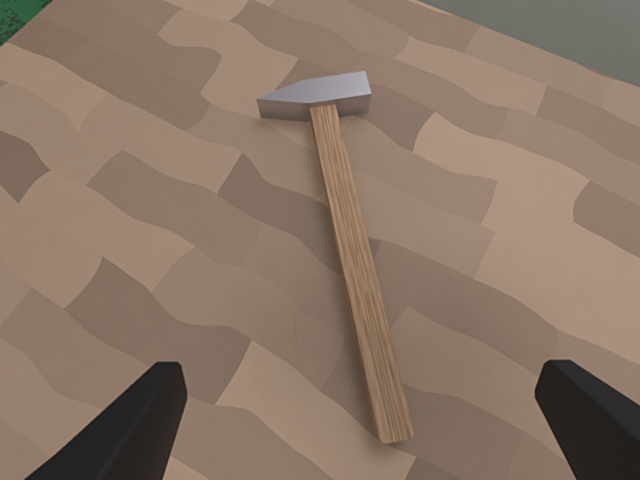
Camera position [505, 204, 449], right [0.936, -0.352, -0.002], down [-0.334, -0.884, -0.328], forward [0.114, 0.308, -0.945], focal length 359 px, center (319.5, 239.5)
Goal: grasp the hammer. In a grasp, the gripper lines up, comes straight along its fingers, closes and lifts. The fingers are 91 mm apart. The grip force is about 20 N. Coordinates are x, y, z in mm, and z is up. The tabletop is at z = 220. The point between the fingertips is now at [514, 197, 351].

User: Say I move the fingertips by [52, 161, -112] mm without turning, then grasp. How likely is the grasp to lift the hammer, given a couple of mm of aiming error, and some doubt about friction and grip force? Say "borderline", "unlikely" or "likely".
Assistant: borderline
